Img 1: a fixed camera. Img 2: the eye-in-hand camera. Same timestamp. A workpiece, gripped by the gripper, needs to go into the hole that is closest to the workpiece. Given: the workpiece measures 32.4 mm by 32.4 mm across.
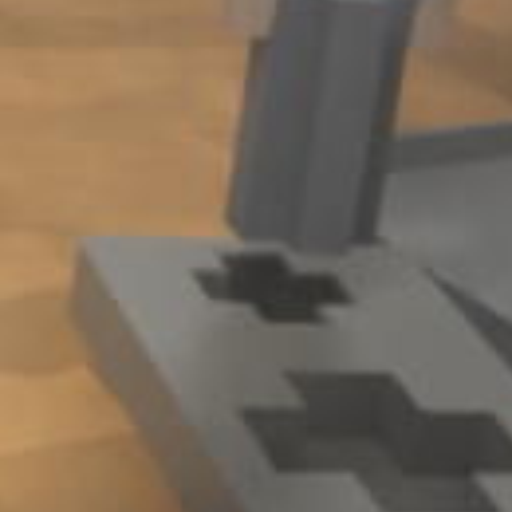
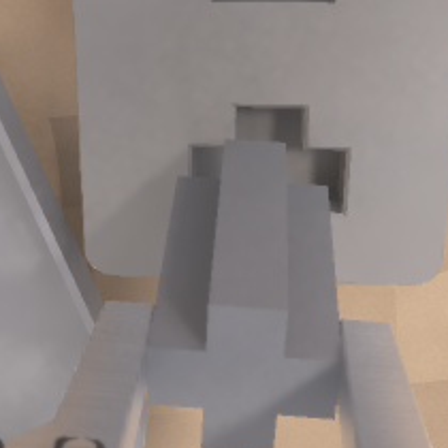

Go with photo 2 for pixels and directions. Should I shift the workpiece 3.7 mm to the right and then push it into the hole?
Not yet. Tilt the workpiece's back end 9° toward the viewer, pivoting on its tip. Roll it 3° anticlockwise, as seen from its back end. Then make that move, and slide it straight in.
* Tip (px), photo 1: (298, 234)
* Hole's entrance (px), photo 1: (273, 286)
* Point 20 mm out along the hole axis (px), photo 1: (291, 208)
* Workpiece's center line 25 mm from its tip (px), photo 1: (315, 128)
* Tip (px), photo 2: (250, 206)
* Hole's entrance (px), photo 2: (267, 181)
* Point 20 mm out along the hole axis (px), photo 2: (267, 215)
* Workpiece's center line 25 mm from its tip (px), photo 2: (247, 271)
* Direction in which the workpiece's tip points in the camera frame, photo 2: [0.10, -0.52, 0.85]
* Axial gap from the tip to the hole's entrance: 13.1 mm
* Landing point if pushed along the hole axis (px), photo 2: (251, 184)
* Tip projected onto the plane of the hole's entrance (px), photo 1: (287, 285)
